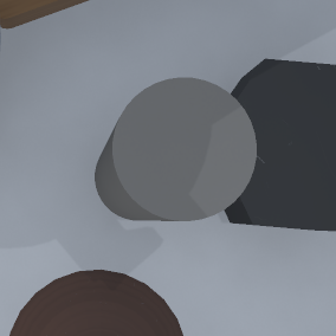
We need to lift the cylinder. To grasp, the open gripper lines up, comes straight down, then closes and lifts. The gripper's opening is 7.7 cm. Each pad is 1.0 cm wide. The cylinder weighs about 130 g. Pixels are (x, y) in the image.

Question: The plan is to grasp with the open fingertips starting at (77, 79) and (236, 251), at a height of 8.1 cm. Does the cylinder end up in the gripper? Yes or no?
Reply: Yes
